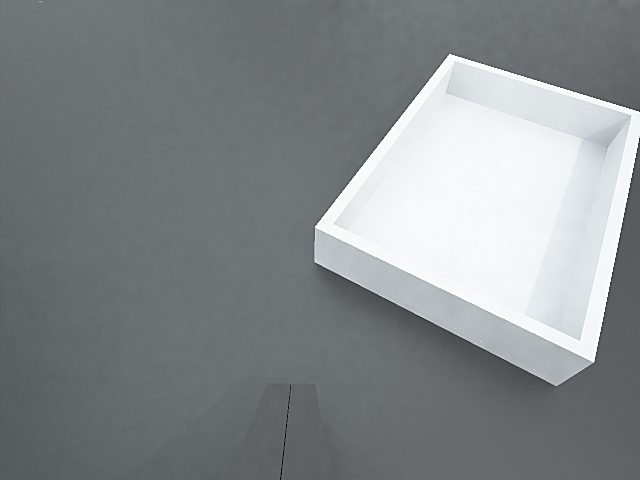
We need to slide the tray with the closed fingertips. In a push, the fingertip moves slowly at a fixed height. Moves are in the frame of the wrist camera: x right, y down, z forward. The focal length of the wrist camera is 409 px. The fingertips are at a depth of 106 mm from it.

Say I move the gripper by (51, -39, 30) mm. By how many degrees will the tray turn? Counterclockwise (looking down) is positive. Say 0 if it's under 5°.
0

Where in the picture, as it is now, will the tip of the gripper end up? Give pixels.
(450, 252)
